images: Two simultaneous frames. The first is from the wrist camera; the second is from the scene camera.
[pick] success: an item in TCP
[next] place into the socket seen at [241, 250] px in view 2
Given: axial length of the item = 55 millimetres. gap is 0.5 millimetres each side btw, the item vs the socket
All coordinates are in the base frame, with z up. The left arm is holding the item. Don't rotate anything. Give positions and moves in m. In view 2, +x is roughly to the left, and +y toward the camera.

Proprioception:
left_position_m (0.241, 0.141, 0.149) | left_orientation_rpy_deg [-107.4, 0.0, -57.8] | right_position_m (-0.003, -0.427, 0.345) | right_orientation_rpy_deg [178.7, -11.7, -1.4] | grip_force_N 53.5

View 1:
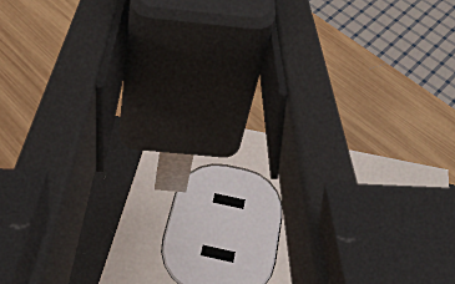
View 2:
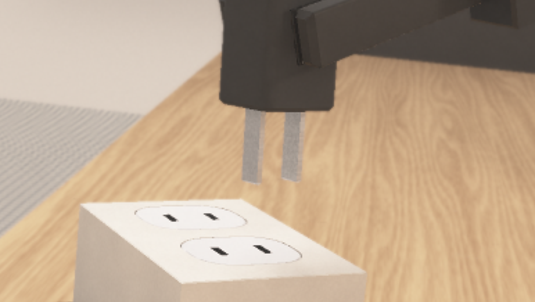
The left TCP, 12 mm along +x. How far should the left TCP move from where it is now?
(0.012, 0.000, 0.000)
